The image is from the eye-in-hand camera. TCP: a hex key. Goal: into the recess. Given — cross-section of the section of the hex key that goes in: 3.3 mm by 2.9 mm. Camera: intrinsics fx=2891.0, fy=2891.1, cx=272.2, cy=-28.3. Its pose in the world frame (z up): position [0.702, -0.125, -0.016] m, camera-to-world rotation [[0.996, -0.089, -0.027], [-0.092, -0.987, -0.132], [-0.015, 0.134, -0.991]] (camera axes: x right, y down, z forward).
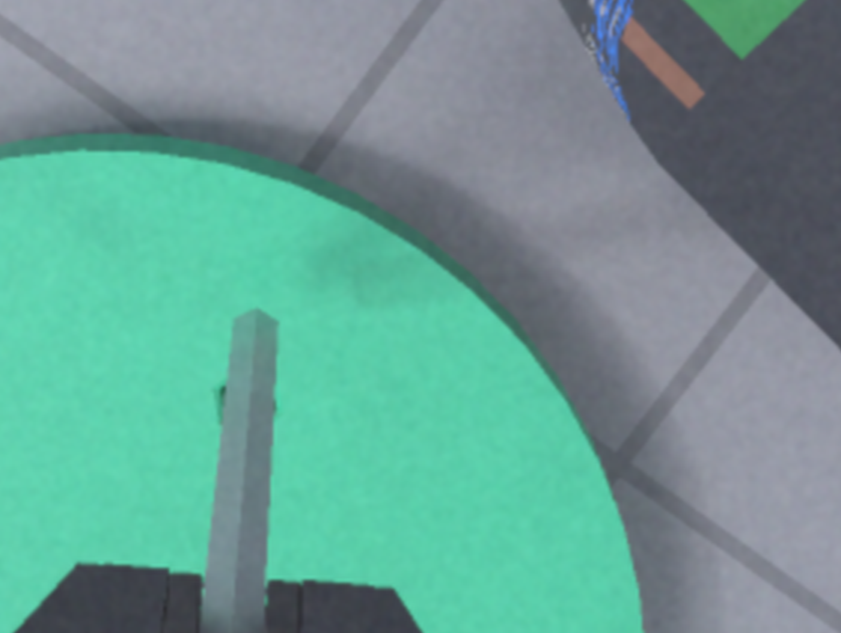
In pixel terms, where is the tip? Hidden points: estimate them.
(255, 331)
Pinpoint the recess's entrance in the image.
(248, 401)
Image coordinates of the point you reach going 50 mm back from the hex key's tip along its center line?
(232, 610)
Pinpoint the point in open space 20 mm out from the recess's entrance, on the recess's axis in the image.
(240, 496)
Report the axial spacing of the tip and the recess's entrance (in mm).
7.2 mm
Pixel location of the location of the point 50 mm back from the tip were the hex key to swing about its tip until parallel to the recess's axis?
(232, 610)
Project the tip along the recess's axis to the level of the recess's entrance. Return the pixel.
(257, 303)
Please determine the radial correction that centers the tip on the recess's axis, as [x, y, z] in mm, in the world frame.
[-1.2, -6.6, 0.0]
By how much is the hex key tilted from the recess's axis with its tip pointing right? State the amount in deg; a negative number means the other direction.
0
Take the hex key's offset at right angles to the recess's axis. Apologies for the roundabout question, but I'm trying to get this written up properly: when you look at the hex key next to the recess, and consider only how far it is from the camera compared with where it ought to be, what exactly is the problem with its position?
It's too close to the camera
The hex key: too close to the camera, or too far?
Too close
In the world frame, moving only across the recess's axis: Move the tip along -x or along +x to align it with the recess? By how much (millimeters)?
-x, 1.2 mm
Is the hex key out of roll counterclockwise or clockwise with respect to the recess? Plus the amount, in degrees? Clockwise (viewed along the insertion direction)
Clockwise, 14°
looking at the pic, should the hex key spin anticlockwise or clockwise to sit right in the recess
anticlockwise
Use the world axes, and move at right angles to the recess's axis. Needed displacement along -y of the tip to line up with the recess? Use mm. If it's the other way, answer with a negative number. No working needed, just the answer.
6.6
